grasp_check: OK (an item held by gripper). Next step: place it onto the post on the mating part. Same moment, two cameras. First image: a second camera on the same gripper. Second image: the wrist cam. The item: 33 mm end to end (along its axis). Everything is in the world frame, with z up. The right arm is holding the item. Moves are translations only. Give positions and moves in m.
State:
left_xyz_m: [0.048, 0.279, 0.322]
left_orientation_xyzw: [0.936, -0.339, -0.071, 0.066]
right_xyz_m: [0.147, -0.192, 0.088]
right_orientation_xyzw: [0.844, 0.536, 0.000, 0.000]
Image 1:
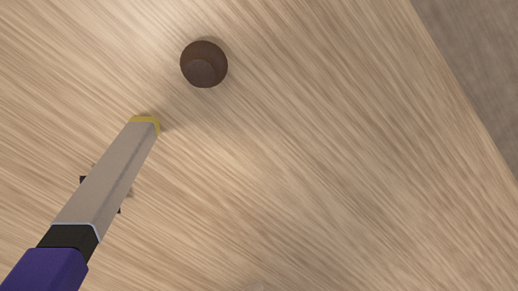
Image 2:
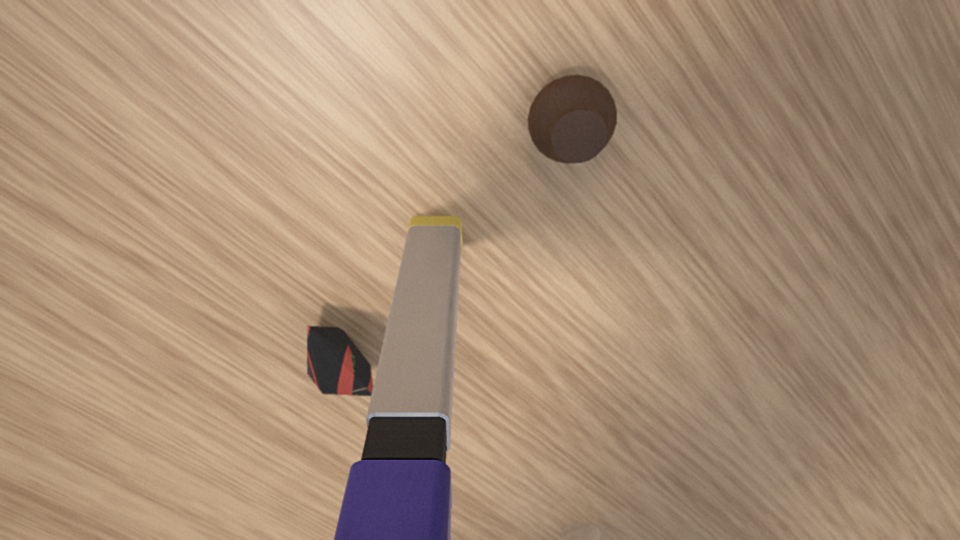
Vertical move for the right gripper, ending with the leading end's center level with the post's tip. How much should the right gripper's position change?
[0.000, 0.000, -0.002]
